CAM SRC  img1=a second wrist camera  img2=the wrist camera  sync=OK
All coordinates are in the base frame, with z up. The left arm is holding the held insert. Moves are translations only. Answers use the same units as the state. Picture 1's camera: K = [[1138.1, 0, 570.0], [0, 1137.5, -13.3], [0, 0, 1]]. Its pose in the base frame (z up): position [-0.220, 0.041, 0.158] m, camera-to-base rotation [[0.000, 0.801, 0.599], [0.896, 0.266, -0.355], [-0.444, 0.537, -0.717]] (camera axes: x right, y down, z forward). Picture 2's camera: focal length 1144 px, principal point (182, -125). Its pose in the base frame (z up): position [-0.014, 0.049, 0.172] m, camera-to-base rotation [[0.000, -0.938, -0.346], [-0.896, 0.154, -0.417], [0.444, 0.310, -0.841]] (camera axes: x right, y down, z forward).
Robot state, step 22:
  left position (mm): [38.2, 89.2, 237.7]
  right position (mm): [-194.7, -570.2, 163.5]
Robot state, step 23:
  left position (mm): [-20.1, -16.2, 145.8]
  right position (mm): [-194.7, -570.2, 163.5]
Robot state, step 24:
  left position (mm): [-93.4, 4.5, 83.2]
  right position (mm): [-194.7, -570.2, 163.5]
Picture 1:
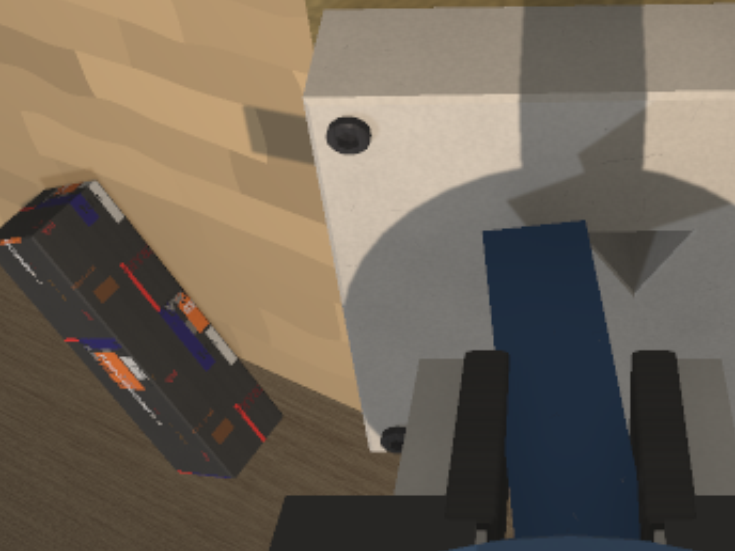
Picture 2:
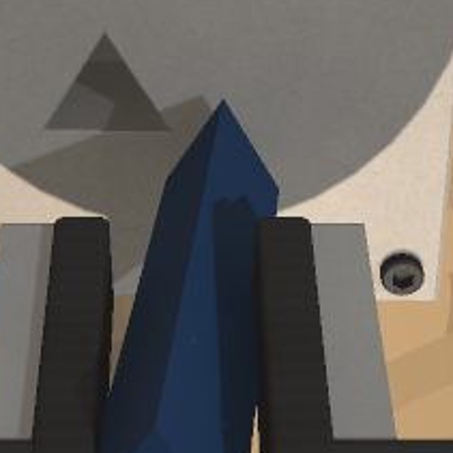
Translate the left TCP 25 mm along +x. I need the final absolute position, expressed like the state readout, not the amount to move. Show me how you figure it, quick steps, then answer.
Now at [-93.4, 4.5, 83.2]
Move by [25.0, 0.0, 0.0]
x: -93.4 + 25.0 = -68.4
y: 4.5 + 0.0 = 4.5
z: 83.2 + 0.0 = 83.2
Answer: [-68.4, 4.5, 83.2]

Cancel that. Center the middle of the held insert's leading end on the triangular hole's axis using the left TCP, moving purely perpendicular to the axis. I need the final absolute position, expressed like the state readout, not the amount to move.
[-87.5, 17.5, 76.3]
